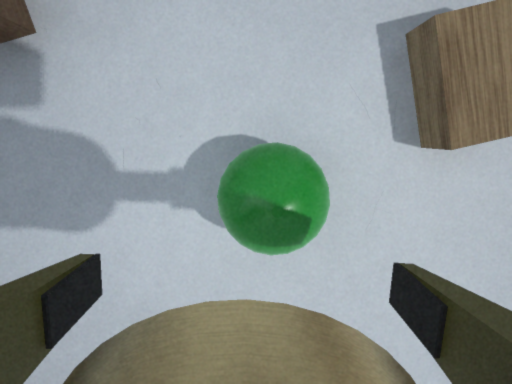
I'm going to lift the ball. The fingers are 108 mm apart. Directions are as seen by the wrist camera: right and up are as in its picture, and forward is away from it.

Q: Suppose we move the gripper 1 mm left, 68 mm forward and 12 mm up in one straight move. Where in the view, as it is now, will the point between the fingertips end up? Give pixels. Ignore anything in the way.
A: (249, 226)

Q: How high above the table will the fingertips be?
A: 36 mm

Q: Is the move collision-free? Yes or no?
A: Yes
